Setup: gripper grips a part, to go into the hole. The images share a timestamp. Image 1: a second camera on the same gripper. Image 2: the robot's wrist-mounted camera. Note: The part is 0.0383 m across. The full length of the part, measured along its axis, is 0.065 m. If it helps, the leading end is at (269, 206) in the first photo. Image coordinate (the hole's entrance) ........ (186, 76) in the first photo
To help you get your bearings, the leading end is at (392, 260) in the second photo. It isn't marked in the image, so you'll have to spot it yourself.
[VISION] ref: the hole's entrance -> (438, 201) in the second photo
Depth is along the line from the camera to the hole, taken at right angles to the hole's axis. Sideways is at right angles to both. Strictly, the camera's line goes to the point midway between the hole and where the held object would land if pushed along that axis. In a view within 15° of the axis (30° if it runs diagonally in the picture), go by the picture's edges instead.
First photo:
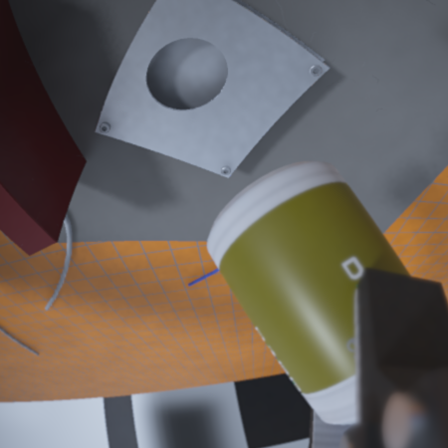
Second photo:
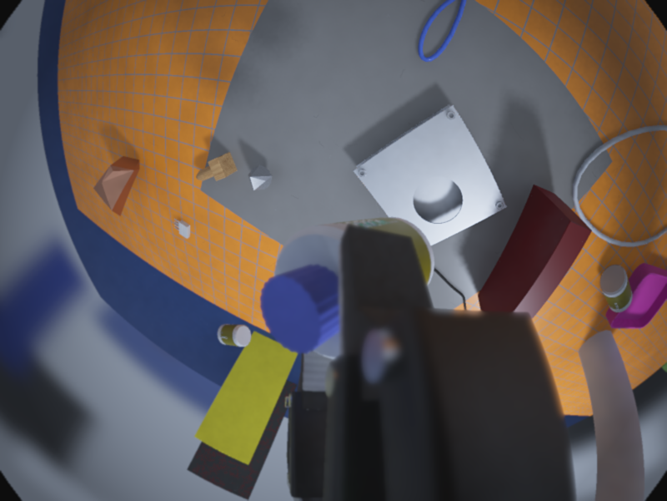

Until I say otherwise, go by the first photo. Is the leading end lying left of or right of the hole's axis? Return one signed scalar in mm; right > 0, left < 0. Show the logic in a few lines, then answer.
Leading end at (269, 206), hole at (186, 76)
Gap along the axis ≈ 94.7 mm
Pushed straight in, it lands at (252, 70)
Its miss has a component of 65.1 px right
Scale that way ≈ 2.06 px/mm
Offset = 65.1 / 2.06 = 31.6 mm
Answer: 31.6
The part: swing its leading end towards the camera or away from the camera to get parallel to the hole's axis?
Away
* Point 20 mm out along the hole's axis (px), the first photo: (180, 93)
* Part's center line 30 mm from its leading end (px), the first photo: (335, 304)
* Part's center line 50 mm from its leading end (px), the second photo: (326, 296)
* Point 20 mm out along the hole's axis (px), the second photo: (440, 212)
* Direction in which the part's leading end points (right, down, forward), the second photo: [0.56, -0.16, 0.81]
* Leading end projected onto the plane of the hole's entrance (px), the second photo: (400, 185)
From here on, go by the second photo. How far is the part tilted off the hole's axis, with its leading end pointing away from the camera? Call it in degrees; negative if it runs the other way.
26
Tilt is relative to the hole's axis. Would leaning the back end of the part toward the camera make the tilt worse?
Yes
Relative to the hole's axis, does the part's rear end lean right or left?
Left
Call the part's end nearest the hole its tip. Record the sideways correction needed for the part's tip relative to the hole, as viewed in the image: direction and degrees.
Left, 14°
